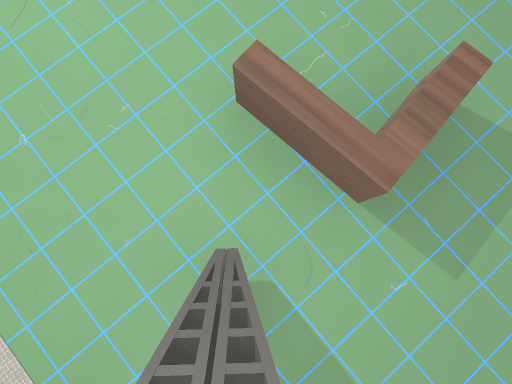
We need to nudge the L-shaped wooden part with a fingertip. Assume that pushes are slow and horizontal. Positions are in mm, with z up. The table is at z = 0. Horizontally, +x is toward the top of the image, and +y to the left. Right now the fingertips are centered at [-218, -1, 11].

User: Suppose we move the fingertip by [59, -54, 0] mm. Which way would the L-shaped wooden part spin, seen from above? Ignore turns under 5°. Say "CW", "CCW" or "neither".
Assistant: neither

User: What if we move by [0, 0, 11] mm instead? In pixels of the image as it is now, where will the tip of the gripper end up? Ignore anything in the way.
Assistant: [225, 263]

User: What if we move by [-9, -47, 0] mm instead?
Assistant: [337, 284]
